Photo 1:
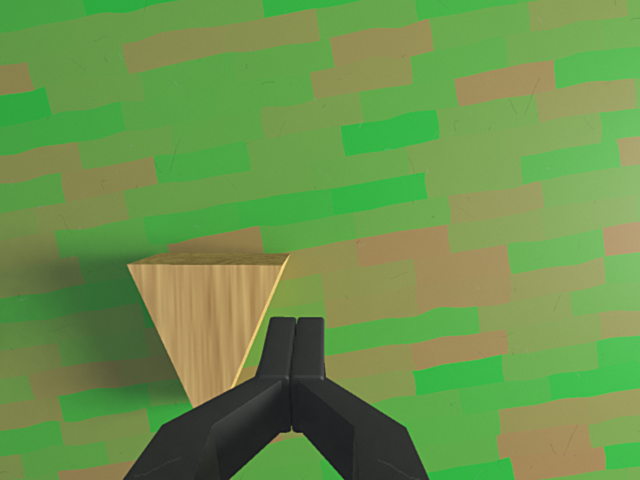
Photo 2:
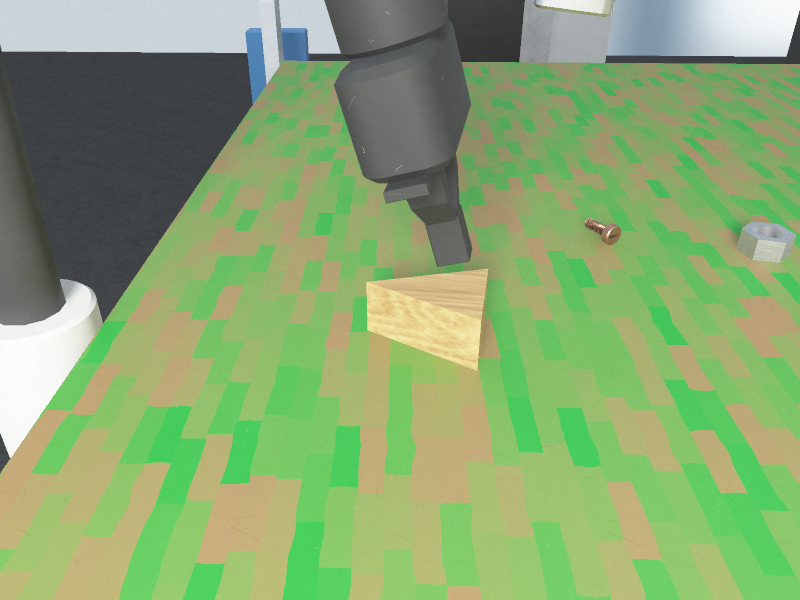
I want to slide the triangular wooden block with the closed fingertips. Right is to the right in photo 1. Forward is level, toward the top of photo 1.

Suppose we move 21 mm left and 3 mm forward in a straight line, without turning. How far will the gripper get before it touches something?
All the way
